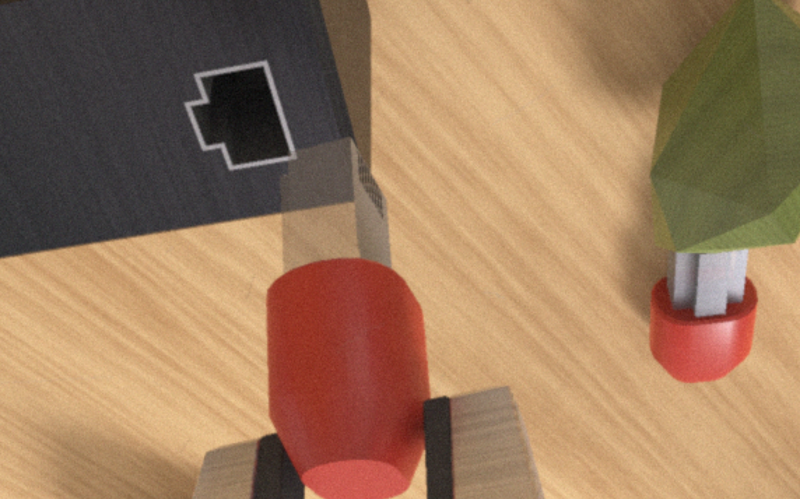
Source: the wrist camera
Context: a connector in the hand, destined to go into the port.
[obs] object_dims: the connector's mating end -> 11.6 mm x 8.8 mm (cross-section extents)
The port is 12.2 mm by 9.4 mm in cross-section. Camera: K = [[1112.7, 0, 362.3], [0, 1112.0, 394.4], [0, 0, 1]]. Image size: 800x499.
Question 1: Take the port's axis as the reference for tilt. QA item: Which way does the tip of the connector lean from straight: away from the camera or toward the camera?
The tip leans 15.9° toward the camera.
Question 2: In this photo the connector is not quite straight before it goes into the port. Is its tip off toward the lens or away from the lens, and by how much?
Toward the lens, 15.9°
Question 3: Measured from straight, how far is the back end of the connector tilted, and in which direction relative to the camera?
15.9°, away from the camera
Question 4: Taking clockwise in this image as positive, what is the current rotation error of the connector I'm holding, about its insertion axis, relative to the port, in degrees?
-7.4°
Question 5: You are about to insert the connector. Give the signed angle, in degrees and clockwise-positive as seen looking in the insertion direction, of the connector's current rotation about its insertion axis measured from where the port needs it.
-7.4°
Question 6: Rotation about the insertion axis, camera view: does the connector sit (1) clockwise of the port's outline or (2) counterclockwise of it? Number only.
2
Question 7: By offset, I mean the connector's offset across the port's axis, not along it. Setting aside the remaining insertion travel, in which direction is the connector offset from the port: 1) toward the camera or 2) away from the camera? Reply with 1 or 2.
1
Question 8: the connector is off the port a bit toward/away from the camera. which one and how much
toward, 3 mm
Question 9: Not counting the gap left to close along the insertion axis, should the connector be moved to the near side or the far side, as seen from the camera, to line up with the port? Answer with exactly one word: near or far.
far
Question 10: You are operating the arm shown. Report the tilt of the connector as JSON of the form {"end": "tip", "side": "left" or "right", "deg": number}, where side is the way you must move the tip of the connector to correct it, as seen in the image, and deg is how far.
{"end": "tip", "side": "right", "deg": 5.3}
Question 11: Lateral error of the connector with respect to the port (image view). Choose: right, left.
Right
